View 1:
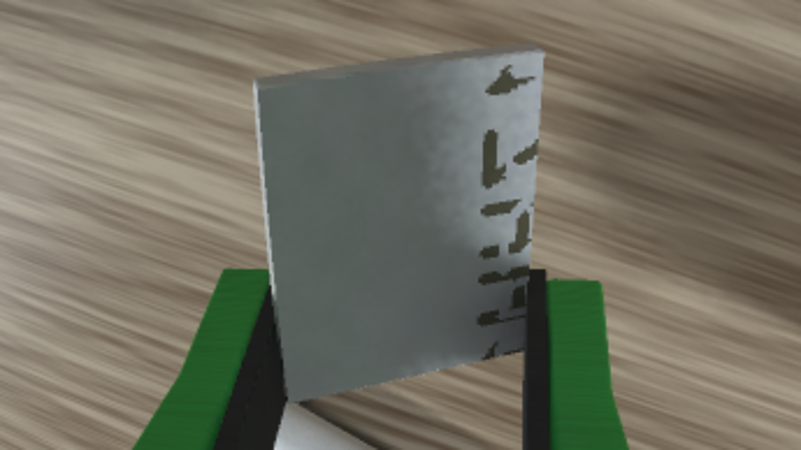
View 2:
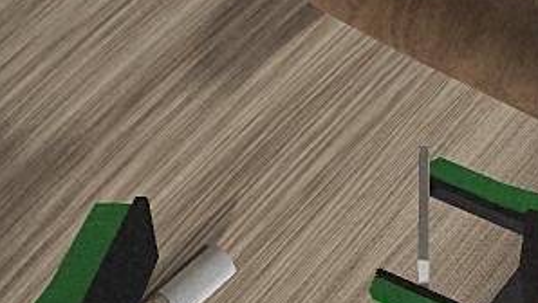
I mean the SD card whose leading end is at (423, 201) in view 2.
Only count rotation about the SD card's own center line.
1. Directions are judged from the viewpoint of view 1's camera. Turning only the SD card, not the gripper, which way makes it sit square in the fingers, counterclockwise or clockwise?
Clockwise

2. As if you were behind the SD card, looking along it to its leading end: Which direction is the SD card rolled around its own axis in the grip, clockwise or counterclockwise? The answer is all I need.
Clockwise

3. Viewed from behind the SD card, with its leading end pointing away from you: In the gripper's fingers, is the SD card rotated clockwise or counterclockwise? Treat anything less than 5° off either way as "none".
Clockwise

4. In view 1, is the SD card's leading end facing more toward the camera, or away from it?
Toward

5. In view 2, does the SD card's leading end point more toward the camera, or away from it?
Toward
